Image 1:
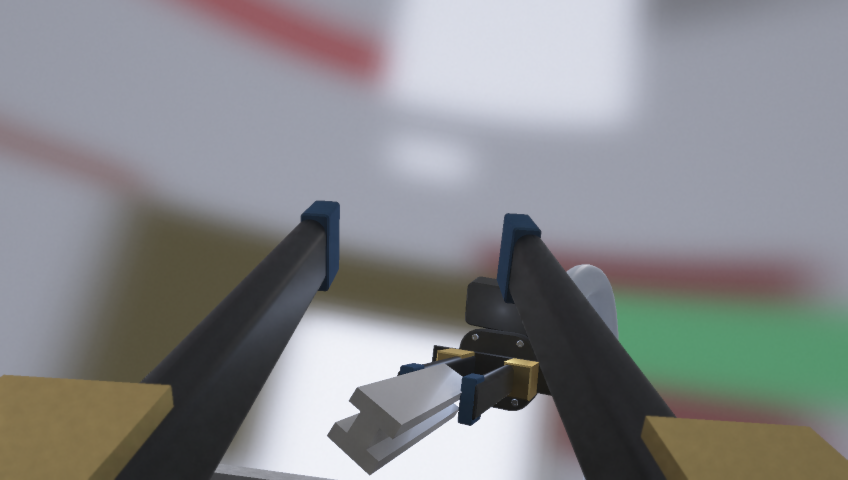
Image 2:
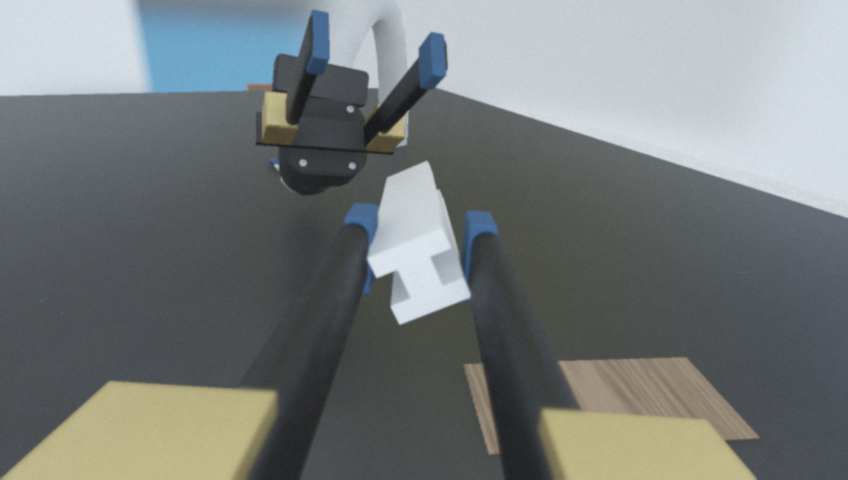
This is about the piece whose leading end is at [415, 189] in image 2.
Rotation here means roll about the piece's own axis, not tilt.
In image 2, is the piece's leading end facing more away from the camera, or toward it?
Away
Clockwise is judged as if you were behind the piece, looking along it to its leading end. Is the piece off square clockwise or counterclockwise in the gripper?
Counterclockwise
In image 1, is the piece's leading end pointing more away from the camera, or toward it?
Toward
